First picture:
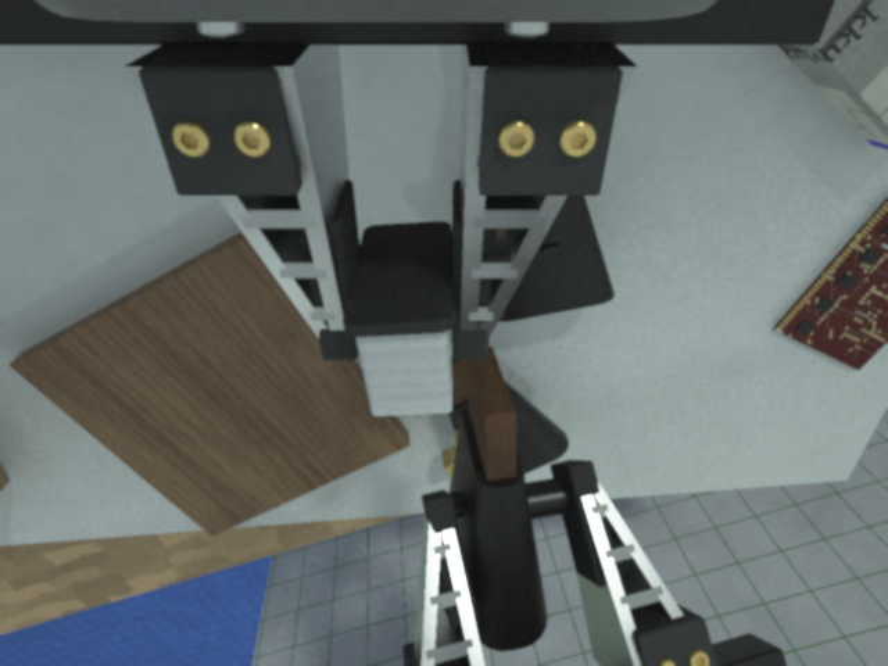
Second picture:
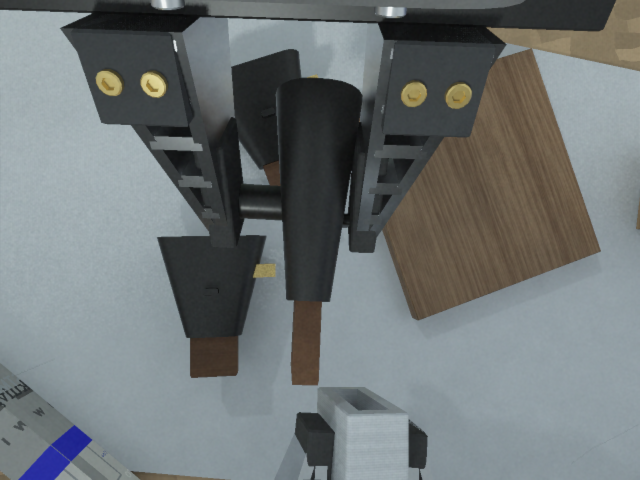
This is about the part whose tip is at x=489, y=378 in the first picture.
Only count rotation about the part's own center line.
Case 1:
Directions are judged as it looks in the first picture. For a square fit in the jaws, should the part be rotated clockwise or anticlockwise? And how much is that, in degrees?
Anticlockwise, 5°
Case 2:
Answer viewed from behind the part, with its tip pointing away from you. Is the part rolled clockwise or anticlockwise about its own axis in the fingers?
Anticlockwise
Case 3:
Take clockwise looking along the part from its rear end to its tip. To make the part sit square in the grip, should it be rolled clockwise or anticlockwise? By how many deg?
Clockwise, 5°
